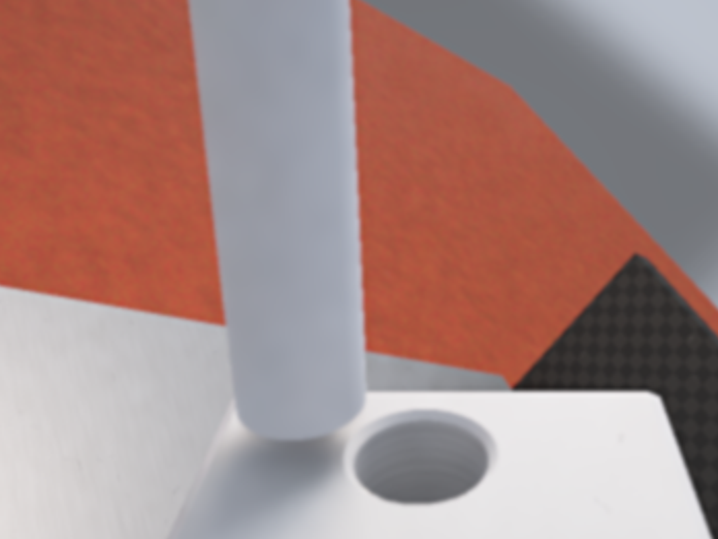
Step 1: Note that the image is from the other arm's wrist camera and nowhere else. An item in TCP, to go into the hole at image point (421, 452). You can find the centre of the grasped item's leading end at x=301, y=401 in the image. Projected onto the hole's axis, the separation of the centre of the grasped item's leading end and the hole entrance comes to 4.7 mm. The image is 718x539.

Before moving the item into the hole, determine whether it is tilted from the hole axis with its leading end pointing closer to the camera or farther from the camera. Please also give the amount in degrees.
0 degrees
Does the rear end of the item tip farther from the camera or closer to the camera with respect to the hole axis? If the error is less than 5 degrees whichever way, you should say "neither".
neither
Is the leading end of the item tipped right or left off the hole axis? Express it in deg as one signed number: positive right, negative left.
-1
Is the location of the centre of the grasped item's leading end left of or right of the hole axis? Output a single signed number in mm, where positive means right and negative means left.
-12.1
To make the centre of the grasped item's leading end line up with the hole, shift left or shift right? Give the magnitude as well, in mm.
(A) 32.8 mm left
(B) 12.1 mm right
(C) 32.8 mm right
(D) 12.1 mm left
B
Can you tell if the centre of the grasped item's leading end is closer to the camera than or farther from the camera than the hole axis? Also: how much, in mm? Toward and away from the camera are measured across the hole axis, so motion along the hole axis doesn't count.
4.5 mm farther
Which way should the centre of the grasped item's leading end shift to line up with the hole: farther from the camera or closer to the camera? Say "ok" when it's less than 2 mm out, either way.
closer
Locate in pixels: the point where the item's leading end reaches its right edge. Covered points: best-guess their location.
x=366, y=396
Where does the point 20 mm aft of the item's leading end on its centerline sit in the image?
x=288, y=225
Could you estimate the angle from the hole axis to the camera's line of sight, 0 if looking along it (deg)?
53
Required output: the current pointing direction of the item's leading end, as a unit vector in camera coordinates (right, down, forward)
[0.00, 0.92, 0.38]
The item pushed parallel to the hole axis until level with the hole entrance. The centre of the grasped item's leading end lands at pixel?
x=305, y=438
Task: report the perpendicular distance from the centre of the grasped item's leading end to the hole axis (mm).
12.9
